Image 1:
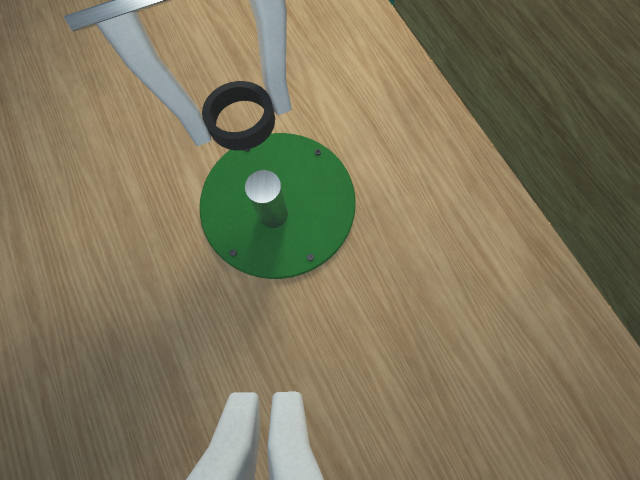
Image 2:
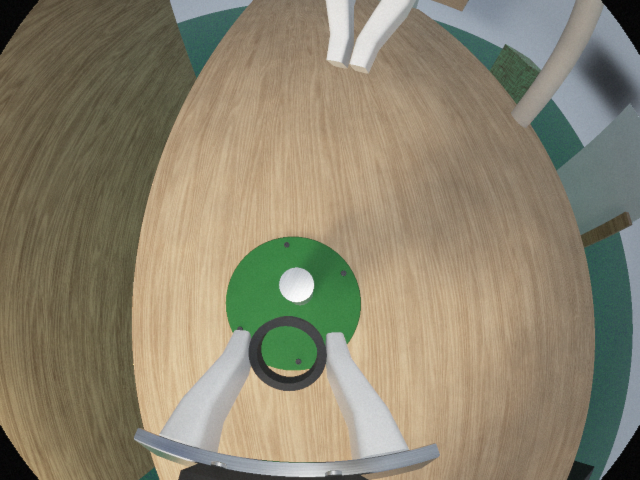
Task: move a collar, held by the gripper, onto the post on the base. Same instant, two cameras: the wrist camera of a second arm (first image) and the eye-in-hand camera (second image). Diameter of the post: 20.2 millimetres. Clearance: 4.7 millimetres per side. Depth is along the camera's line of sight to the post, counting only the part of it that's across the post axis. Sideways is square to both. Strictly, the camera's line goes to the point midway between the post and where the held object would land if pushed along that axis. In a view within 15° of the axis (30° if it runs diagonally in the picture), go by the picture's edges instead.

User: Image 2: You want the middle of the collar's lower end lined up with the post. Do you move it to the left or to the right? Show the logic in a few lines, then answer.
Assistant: Lower end at (288, 350), post at (296, 284)
Gap along the axis ≈ 9.4 mm
Pushed straight on, it lands at (290, 348)
Its miss has a component of 5.2 px to the left
Scale that way ≈ 1.75 px/mm
Offset = 5.2 / 1.75 = 3.0 mm
Answer: right

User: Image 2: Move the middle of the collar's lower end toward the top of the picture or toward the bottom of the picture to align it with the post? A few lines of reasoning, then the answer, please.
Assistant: Lower end at (288, 350), post at (296, 284)
Gap along the axis ≈ 9.4 mm
Pushed straight on, it lands at (290, 348)
Its miss has a component of 64.4 px toward the bottom of the picture
Scale that way ≈ 1.73 px/mm
Offset = 64.4 / 1.73 = 37.2 mm
Answer: up

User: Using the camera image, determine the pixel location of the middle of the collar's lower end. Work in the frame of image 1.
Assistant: (242, 122)

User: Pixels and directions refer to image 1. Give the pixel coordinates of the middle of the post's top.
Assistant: (262, 186)

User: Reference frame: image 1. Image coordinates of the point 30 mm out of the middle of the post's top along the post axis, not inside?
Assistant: (253, 160)

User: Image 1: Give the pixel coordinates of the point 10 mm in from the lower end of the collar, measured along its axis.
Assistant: (237, 110)

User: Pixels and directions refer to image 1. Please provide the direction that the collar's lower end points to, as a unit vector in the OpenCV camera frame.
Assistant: [0.04, 0.34, 0.94]

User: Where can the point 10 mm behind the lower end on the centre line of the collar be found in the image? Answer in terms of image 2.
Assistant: (287, 355)

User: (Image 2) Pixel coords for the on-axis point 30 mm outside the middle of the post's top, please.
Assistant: (292, 275)

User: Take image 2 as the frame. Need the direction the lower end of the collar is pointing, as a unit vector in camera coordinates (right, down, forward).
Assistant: [-0.05, 0.26, 0.97]

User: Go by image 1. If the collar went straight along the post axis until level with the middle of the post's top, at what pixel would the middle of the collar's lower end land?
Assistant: (245, 131)
